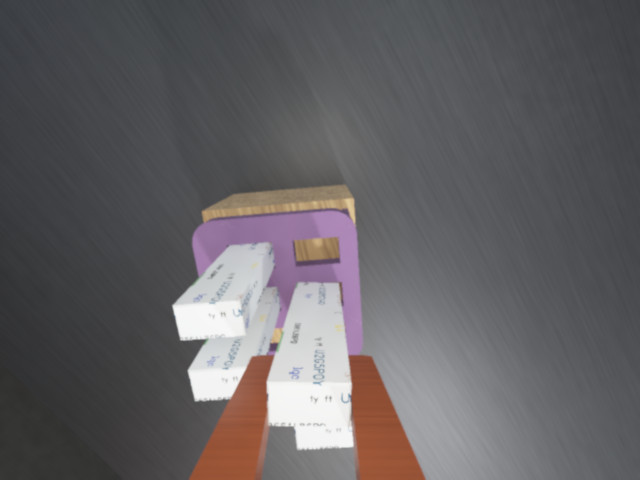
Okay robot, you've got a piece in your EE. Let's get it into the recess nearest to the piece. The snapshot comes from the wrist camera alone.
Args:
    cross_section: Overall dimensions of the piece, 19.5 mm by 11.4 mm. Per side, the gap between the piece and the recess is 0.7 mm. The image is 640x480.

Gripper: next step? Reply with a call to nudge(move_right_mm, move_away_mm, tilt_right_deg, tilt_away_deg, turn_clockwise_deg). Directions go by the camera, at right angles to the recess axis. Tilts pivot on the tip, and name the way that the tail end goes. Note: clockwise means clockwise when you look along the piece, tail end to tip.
nudge(1.4, 1.3, 1, 7, -5)

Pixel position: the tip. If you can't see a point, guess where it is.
(317, 294)

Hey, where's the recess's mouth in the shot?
(320, 295)

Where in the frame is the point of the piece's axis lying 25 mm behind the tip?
(316, 315)

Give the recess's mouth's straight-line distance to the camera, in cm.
15.5 cm

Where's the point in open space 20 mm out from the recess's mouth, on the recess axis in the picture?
(320, 317)

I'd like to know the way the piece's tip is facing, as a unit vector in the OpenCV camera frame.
[0.02, -0.17, 0.99]

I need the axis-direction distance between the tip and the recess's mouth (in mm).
0.8 mm

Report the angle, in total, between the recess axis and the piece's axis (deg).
7°
